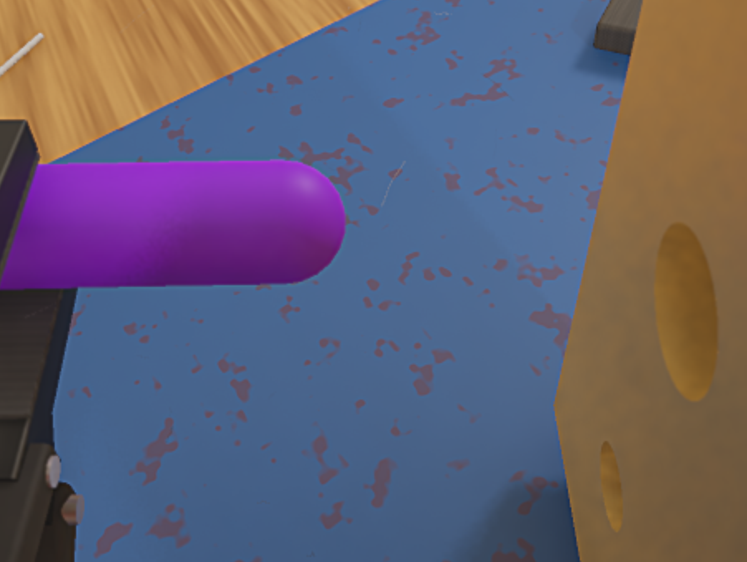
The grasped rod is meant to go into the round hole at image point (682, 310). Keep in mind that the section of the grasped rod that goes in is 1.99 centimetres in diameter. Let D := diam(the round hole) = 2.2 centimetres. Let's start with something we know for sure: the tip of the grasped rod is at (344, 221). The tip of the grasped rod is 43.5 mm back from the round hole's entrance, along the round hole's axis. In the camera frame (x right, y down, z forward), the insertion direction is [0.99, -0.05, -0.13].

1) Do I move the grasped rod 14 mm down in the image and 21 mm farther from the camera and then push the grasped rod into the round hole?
No. That move goes the wrong way. Swing the grasped rod's rear end 8° farther from the camera, pivoting on its leading end. Move the grasped rod 14 mm down in the image and 21 mm closer to the camera. Then push it straight in.
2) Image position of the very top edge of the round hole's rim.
(676, 222)
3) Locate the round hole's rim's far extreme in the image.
(655, 305)
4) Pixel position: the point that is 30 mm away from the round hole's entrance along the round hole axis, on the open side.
(437, 318)
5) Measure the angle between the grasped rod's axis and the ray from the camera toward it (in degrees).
88°
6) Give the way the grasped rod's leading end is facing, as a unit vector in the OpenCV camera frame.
[1.00, -0.02, 0.01]
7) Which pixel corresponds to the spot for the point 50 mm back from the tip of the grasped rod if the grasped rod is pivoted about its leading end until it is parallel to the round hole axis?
(50, 236)
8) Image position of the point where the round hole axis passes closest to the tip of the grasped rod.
(333, 322)
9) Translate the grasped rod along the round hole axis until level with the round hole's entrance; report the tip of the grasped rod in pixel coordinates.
(627, 206)
